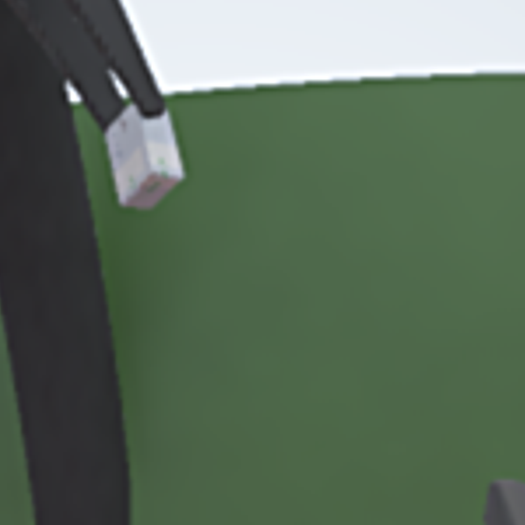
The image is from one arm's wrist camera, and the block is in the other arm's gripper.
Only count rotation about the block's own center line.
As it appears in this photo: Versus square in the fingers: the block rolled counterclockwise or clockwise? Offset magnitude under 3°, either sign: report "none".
Clockwise
